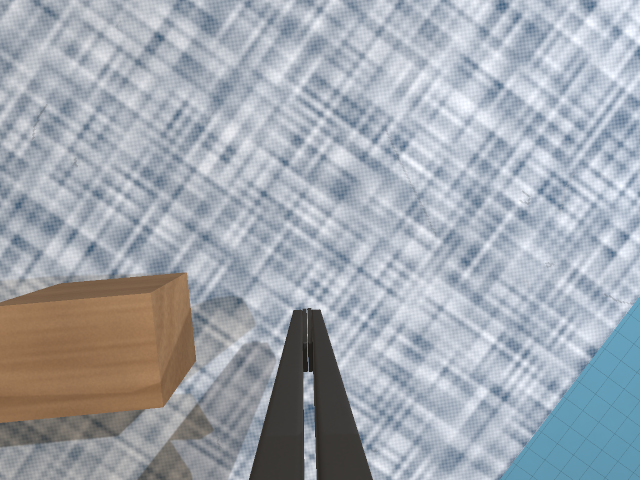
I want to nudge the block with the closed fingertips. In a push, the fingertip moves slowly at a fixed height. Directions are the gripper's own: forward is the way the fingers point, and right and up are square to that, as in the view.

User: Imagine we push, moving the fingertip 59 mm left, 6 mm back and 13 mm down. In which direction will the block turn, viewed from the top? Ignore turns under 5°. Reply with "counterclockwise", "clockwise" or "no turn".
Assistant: clockwise

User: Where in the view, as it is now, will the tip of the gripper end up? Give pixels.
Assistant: (142, 367)
